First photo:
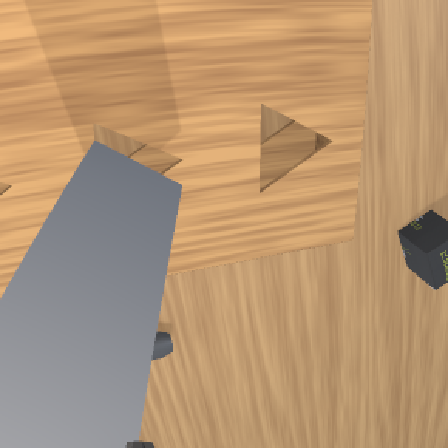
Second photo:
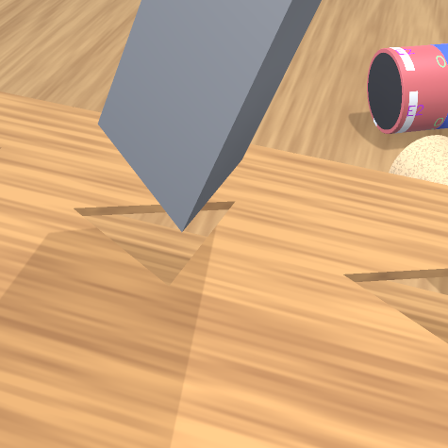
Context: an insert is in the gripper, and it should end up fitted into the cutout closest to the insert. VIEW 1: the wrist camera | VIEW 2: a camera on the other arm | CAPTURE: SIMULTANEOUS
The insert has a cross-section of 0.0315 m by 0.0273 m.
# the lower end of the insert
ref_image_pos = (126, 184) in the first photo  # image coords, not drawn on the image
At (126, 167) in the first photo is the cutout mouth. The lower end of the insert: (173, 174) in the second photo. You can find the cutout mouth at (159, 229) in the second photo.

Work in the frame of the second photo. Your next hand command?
Tilt the insert's back end 18.8° left and 9.7° away from the camera, pivoting on its tip. Move the insert 2.8 mm left. Then guide it straight in.
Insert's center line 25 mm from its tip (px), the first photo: (114, 217)
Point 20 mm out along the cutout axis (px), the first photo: (140, 189)
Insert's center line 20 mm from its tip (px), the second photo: (208, 94)
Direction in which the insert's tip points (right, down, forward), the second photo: [-0.37, 0.69, 0.62]
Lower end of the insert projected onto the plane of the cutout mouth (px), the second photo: (172, 231)
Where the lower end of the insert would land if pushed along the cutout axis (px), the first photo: (118, 170)
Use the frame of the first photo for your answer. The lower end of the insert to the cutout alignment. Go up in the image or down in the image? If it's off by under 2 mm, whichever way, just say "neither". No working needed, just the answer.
neither
